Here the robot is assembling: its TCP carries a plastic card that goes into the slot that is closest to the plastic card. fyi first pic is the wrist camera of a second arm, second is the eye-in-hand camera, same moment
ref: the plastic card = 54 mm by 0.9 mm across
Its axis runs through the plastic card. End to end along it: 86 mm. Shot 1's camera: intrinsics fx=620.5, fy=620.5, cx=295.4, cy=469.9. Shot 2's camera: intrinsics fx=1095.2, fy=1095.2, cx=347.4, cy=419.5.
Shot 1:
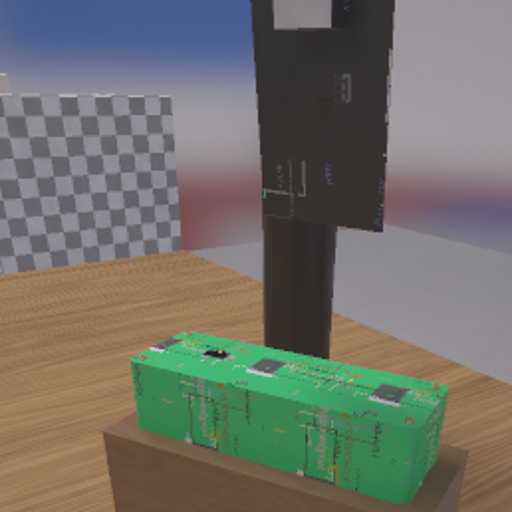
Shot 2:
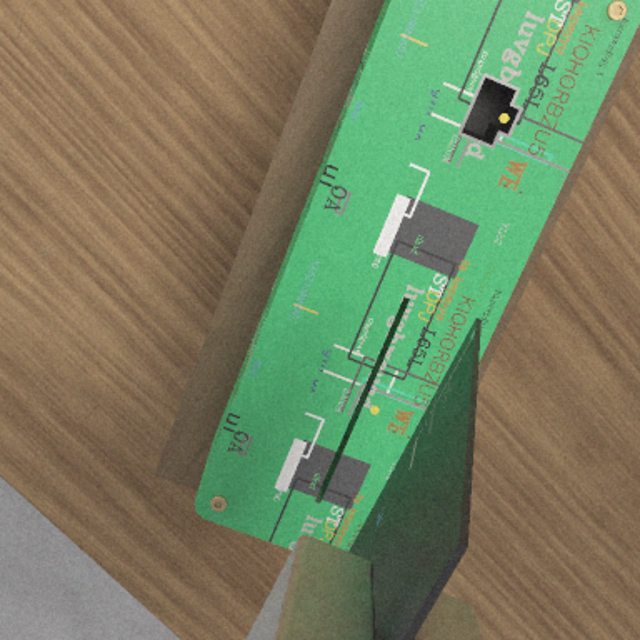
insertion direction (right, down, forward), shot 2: [0.00, -0.36, 0.93]
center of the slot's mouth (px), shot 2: (360, 404)
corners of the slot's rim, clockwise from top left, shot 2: (402, 300), (408, 302), (321, 500), (315, 498)
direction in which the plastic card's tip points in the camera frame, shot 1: [0.03, 0.77, 0.63]
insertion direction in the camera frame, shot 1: [-0.02, 0.85, 0.53]
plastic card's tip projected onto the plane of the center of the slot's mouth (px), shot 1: (314, 376)
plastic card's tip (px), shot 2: (403, 456)
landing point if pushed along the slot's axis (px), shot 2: (389, 340)

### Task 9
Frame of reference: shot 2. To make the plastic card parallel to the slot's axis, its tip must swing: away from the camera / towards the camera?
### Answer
towards

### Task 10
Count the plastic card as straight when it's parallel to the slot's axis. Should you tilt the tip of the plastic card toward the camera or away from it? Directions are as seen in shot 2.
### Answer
toward

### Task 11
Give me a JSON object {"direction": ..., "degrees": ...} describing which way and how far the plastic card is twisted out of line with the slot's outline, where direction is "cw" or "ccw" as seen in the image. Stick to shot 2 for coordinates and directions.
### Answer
{"direction": "cw", "degrees": 4}
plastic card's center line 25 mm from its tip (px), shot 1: (320, 155)
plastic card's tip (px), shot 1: (321, 223)

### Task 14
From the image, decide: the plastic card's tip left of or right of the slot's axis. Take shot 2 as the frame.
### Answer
right

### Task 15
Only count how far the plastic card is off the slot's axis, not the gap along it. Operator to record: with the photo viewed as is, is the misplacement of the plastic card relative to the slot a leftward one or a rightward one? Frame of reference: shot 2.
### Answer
Rightward
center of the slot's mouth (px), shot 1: (348, 383)

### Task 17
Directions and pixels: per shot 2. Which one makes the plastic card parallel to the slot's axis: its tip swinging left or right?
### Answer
left

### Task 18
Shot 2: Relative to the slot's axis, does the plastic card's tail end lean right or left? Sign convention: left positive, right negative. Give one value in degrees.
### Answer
7
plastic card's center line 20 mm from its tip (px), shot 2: (393, 502)

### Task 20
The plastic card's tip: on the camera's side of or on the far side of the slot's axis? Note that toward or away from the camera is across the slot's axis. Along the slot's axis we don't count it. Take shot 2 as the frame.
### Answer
camera's side

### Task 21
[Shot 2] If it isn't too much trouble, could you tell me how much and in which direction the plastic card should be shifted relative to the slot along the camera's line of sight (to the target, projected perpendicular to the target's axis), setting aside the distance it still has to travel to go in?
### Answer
15 mm away from the camera
